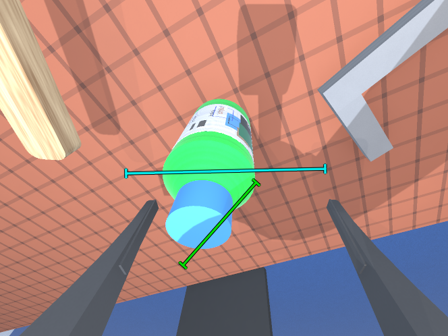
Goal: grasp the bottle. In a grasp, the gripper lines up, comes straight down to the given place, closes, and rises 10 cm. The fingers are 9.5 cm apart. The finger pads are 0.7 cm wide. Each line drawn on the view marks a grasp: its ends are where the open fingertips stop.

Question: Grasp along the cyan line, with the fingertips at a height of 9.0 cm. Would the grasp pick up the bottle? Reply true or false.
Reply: false
